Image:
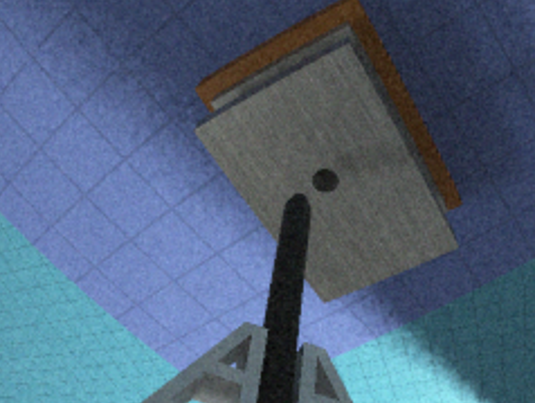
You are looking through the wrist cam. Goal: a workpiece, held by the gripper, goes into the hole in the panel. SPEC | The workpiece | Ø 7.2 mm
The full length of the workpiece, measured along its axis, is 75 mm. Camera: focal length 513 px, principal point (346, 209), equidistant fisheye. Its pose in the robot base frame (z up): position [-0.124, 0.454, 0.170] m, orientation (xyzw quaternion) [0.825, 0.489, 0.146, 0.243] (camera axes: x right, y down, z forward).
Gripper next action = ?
Tilt the workpiece's rear end 3 degrees to the near side, pivoting on its tip. Move the workpiece 7 mm right and 2 mm to the far side. Then push it straight in.
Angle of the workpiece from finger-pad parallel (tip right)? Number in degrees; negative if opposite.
-1
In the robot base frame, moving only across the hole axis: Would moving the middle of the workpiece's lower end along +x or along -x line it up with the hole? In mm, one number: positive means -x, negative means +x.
-5
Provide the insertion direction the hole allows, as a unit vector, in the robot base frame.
[0.00, 0.00, -1.00]
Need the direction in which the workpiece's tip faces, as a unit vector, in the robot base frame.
[-0.03, 0.03, -1.00]
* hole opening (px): (325, 180)
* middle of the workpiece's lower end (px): (299, 200)
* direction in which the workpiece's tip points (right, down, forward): [0.01, -0.58, 0.81]
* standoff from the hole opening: 14 mm
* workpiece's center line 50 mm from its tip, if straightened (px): (280, 341)
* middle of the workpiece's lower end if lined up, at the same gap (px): (323, 207)
